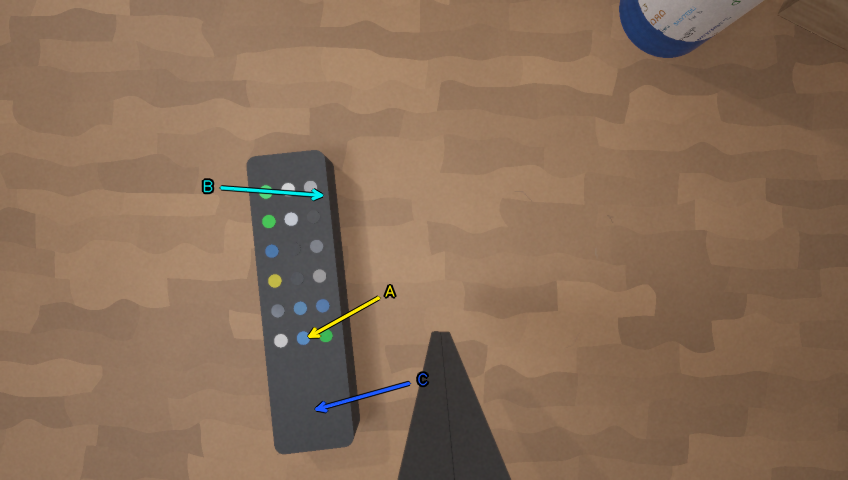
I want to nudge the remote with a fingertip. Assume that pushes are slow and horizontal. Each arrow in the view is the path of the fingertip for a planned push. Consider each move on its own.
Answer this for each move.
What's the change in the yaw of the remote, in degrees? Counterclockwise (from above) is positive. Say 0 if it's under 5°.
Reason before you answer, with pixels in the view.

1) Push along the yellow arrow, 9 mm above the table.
Center of mass: (305, 297)
Path: (378, 297) to (309, 336)
Looking along the push, its line passes 20 mm left of the center of mass.
Pushing on the left turns it clockwise.
Answer: -20

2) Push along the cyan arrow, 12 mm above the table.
Center of mass: (305, 297)
Path: (221, 187) to (321, 195)
Looking along the push, its line passes 58 mm left of the center of mass.
Pushing on the left turns it clockwise.
Answer: -24
